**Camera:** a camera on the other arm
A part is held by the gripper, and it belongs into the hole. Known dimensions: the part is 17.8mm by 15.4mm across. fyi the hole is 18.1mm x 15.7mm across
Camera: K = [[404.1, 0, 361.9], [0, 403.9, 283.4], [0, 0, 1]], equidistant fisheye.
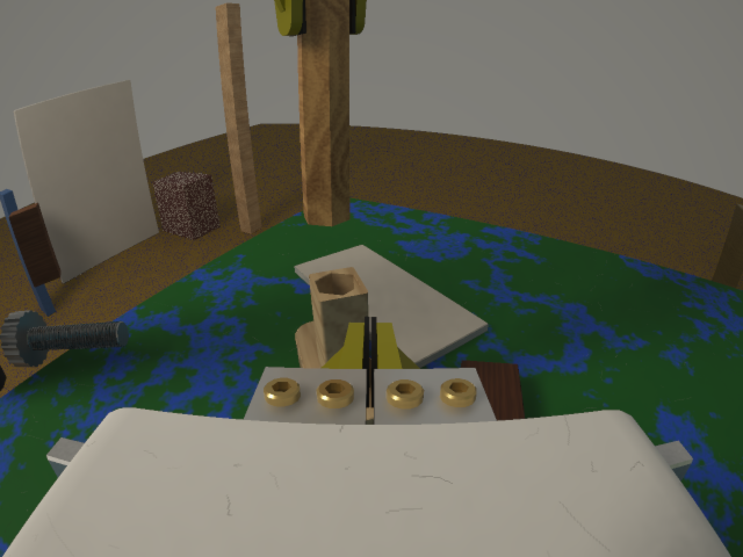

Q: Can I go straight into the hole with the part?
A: Not yet. Shift the part 2.3 mm right and 4.9 mm towards the camera. Then slide it straight in.
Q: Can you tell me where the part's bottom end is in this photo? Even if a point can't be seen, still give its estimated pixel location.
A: (326, 217)
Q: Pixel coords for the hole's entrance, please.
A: (337, 283)
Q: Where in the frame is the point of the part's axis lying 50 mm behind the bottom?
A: (323, 80)
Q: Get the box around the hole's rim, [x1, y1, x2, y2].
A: [315, 272, 358, 294]
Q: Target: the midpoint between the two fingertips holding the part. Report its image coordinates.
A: (322, 34)
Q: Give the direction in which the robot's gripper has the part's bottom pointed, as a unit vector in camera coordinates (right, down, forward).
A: [-0.01, 0.85, 0.52]
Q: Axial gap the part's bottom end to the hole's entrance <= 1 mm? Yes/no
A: no
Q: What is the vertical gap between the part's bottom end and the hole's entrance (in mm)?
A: 25.5 mm
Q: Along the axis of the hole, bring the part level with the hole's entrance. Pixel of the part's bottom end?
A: (330, 277)
